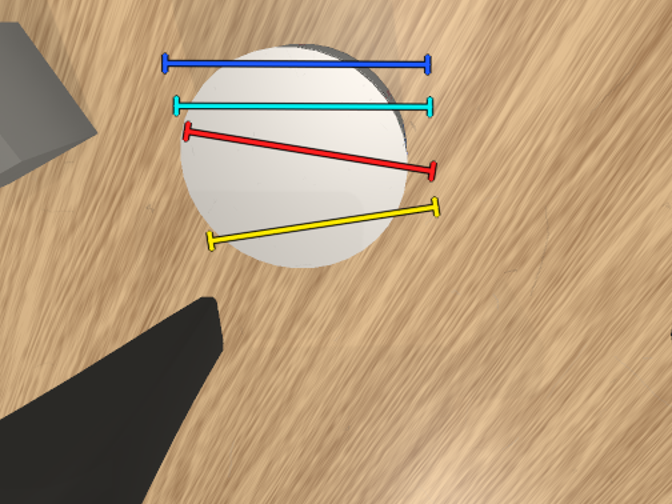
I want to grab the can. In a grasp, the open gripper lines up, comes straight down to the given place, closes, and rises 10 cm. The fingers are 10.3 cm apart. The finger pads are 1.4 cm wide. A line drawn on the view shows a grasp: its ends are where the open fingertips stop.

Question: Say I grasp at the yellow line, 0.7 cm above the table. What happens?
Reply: It slips out as the fingers close.
